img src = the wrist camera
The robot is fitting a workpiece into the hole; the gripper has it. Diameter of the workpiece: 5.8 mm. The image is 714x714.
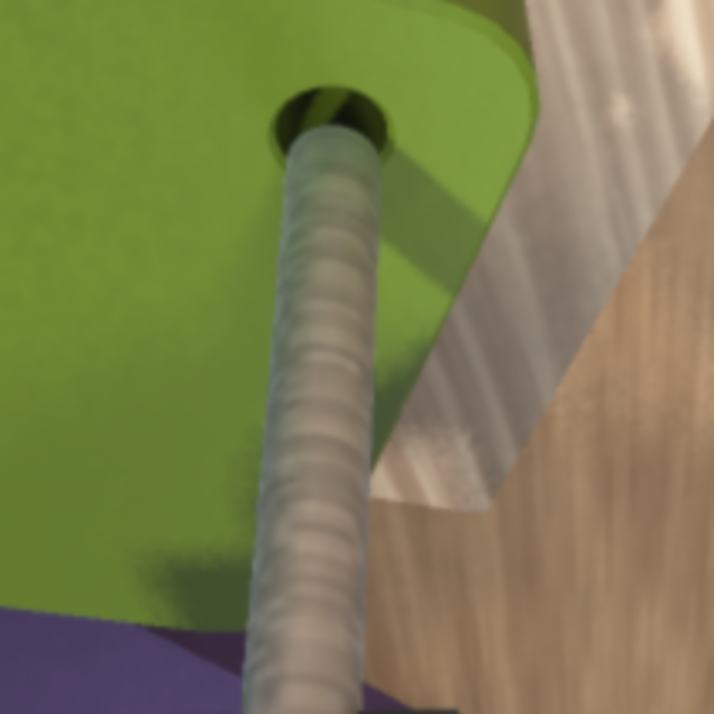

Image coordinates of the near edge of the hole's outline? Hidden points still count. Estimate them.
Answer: [328, 91]

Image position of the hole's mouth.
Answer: [331, 137]

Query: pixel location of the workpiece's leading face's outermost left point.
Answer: [294, 163]

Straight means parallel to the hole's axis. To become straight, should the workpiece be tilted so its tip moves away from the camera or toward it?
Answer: It should be tilted so its tip moves toward the camera.

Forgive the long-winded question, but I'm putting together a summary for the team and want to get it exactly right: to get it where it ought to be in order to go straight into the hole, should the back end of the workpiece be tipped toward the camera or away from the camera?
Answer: Away

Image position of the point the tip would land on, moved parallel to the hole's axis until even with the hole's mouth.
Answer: [332, 144]

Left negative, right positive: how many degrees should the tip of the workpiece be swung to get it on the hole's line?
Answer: -5°

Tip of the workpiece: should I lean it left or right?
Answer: Left.

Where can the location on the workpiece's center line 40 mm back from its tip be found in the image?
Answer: [305, 652]

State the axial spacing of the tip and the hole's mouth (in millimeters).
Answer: 1.7 mm

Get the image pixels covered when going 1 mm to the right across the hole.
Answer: 16.2

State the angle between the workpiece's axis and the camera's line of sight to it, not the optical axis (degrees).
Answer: 35°
